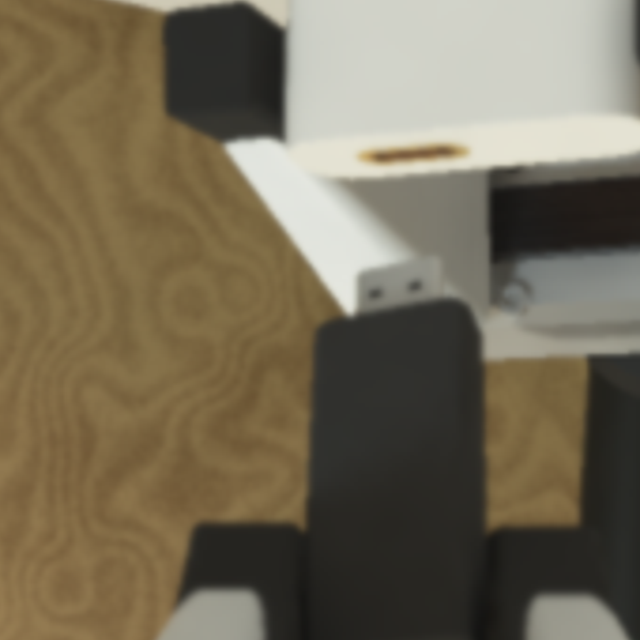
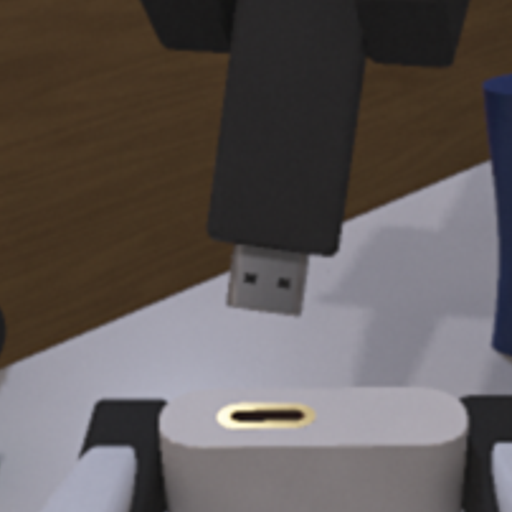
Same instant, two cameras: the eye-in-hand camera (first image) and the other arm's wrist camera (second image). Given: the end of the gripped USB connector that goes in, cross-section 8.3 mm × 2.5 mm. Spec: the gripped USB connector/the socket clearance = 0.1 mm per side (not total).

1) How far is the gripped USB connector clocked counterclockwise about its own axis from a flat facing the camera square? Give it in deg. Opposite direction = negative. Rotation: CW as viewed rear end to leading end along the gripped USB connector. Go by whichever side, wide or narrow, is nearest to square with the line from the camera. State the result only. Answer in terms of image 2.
-2
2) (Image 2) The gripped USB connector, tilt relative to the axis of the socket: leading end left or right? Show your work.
Leading end at (263, 311)
30 mm back along its center line: (302, 30)
If it were straight, that would be at (253, 21)
The difference has a component of 51.9 px right
At about 9.97 px/mm, that's 51.9 / 9.97 = 5.2 mm
Its rear end leans asin(5.2 / 30) = 10° that way, so its leading end points left
=> left
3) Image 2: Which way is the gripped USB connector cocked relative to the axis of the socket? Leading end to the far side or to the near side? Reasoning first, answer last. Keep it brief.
If it were straight, the gripped USB connector would be seen about 64° from end-on
It's seen about 90° from end-on
Its rear end leans 90 - 64 = 26° to the far side, so its leading end points to the near side
=> near side
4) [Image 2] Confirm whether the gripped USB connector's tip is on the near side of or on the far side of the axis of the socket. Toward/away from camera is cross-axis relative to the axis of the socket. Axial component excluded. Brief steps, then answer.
Image 2: leading end at (263, 311), socket at (267, 416)
Image 1: leading end at (400, 269), socket at (413, 154)
Let g be the gap along the axis, d the offset away from image 2's camera, and s the offset to the right in image 2
s ≈ 0.0 mm
In image 2 it looks 11.3 mm out along the axis: 0.86 g + 0.52 d = 11.3
In image 1 it looks 10.1 mm out along the axis: 0.96 g - 0.26 d - 0.11 s = 10.1
Solving: g = 11.3 mm, d = 3.0 mm
=> far side
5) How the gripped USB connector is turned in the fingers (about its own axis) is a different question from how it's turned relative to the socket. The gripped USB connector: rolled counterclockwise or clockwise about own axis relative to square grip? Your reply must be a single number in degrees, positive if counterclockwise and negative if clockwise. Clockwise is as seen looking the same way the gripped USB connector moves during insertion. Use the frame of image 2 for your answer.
18
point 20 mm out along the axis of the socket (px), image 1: (411, 368)
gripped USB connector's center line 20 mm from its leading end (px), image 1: (397, 454)
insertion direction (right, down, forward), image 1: [0.01, -1.00, 0.05]
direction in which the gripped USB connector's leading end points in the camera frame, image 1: [0.01, -0.86, 0.50]
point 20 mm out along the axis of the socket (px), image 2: (261, 247)
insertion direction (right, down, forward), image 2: [0.01, 0.86, 0.51]
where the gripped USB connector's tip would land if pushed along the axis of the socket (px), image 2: (266, 402)
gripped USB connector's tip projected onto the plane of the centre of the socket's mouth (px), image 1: (401, 145)
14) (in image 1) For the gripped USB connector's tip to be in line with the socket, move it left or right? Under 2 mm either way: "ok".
ok
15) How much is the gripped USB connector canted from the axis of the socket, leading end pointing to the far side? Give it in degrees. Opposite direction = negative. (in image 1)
28
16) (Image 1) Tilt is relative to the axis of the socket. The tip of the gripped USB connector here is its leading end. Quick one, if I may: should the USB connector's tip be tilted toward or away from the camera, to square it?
Toward
